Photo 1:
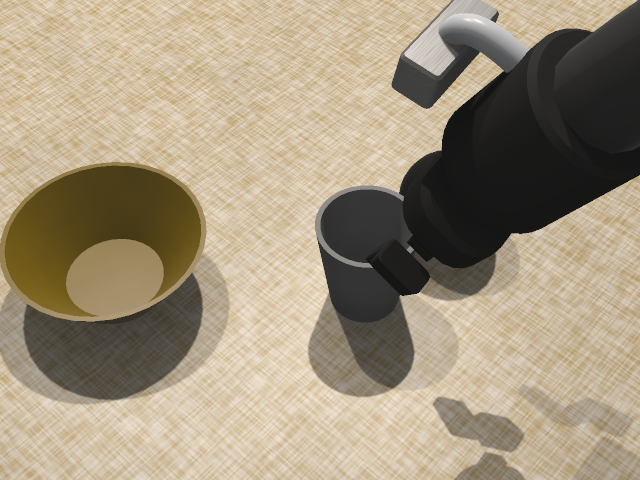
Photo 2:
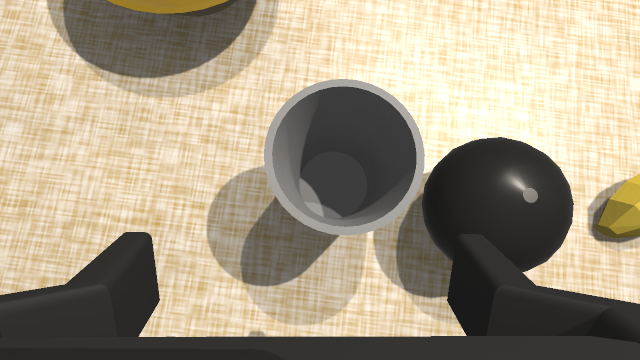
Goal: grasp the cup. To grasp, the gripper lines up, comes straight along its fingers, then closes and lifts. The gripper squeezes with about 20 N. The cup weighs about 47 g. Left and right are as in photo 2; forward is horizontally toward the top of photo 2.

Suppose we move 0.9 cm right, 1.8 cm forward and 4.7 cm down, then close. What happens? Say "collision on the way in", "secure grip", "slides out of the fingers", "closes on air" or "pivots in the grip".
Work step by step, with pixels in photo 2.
Open fingertips: [227, 218] and [427, 220]
Their height above the table: 8.1 cm
Way in: clear.
Between the pads: nothing. They close 0.3 cm short of it.
Answer: closes on air
